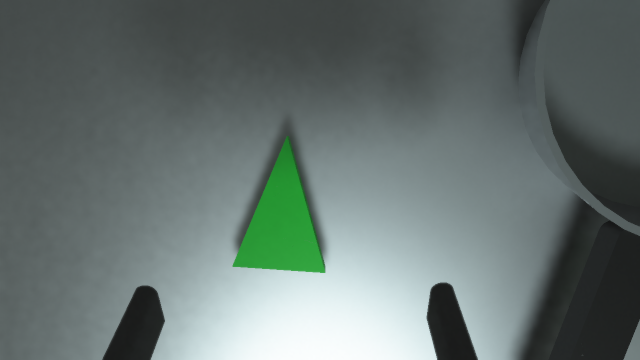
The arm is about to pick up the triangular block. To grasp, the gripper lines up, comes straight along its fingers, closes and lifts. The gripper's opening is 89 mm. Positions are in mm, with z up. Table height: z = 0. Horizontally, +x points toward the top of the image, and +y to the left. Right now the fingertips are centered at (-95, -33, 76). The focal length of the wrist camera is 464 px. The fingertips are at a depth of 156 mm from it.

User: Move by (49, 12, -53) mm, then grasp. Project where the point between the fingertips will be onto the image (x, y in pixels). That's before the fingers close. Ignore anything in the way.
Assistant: (274, 150)

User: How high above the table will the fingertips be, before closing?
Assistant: 24 mm

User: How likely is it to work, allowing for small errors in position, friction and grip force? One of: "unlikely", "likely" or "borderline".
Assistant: unlikely
